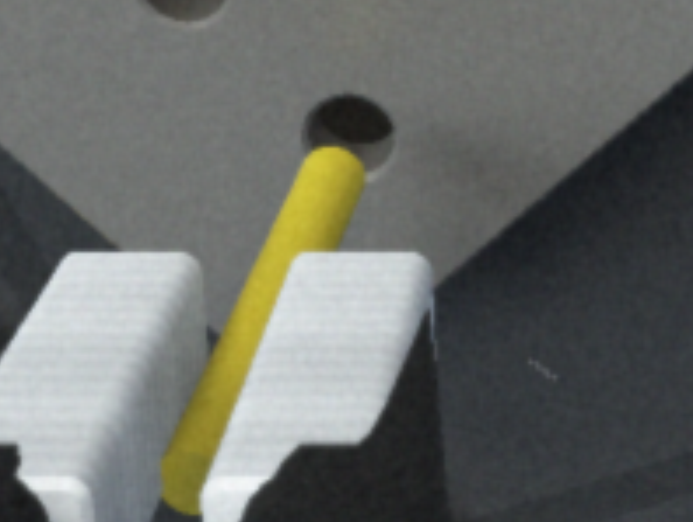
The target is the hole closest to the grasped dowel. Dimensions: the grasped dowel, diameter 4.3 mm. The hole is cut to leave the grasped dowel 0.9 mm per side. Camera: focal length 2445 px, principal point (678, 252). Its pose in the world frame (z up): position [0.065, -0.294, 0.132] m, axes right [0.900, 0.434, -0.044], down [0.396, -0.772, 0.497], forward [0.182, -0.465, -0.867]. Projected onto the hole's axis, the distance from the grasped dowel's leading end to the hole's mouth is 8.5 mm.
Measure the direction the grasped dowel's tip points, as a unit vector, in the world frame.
[0.04, 0.05, -1.00]
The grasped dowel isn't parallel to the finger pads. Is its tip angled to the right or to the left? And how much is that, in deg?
right, 6 degrees
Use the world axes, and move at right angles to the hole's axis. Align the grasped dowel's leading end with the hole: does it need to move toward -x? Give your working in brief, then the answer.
Move to the right ≈ 0.5 mm, along [0.99, 0.15, -0.04]
Move further from the camera ≈ 1.1 mm, along [0.15, -0.99, 0.06]
x: 0.5 × 0.99 + 1.1 × 0.15 = 0.7 mm
So: no
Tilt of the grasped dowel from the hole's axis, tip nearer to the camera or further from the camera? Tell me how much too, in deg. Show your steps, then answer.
If it were straight, the grasped dowel would be seen about 26° from end-on
It's seen about 32° from end-on
Its tail end leans 32 - 26 = 6° further from the camera, so its tip points nearer to the camera
So: nearer, 6 degrees
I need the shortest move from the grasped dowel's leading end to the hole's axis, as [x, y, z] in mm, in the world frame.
[0.6, -1.0, 0.1]
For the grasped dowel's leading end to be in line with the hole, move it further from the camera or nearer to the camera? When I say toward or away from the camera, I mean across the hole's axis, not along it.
further
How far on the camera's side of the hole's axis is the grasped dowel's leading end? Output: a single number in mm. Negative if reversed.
1.1
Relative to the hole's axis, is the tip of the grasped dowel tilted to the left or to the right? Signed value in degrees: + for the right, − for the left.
5
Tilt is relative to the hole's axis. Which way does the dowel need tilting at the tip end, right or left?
Left
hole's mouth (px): (350, 138)
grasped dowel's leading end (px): (334, 175)
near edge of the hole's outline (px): (361, 100)
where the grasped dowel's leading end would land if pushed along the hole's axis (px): (348, 123)
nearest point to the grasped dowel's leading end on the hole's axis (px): (336, 192)
